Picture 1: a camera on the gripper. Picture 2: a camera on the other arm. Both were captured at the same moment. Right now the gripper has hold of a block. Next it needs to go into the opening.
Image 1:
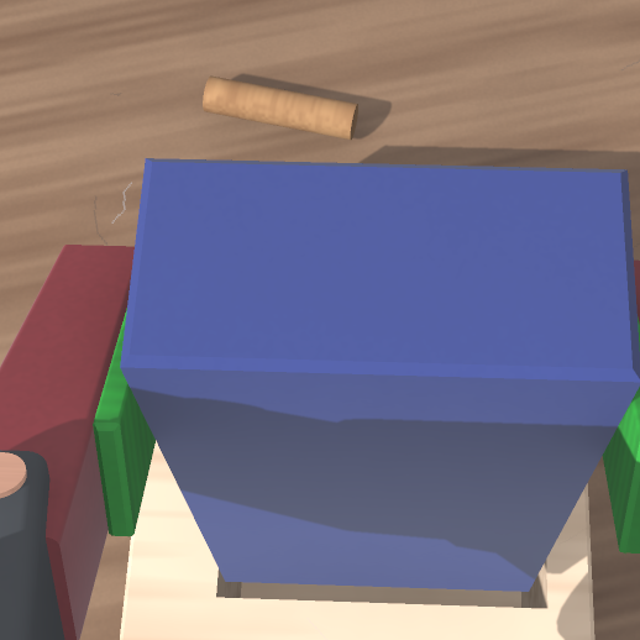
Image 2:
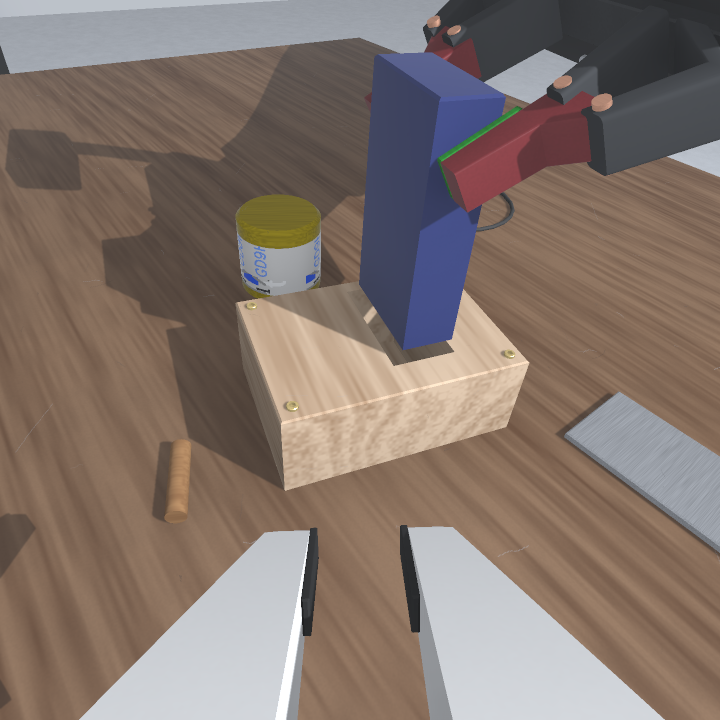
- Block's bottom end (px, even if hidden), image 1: (378,518)
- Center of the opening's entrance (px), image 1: (383,517)
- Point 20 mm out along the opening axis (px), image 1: (385,479)
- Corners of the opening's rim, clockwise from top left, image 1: (229,432), (542,441), (547,608), (216,597)
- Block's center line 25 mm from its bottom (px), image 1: (379,468)
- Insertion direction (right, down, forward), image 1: [0.01, 0.43, 0.90]
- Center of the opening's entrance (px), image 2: (397,320)
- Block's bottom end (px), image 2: (402,312)
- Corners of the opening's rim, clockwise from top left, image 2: (346,291), (401,282), (454,351), (393,366)
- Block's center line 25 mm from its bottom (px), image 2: (410,256)
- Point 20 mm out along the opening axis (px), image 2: (403,277)
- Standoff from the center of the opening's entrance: 4.3 mm
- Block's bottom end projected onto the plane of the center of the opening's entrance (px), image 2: (401,320)
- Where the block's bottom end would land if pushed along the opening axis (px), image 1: (378,525)
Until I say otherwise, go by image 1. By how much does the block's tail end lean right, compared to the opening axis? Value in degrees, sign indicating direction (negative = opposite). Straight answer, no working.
-0.2
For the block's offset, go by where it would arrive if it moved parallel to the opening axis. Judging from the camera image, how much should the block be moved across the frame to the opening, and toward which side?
0.8 mm toward the right
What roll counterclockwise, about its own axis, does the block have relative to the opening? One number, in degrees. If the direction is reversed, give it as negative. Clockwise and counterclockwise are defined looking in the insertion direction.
0.0
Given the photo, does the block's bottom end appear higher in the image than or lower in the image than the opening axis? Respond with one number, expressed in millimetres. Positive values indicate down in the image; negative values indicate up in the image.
1.2
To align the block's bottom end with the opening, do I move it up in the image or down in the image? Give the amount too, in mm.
Up, 1.2 mm
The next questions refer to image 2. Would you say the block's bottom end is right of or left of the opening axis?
Right
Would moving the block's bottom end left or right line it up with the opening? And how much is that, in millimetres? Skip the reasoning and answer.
Left, 1.5 mm
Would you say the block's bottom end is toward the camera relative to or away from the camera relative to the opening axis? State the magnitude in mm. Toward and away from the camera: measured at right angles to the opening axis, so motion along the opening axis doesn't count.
Toward, 0.1 mm
